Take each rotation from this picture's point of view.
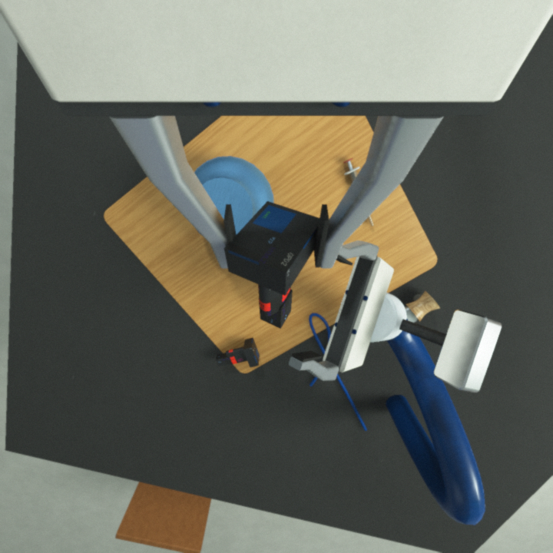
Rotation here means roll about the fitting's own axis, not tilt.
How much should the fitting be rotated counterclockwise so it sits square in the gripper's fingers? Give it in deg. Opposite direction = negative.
+28.0
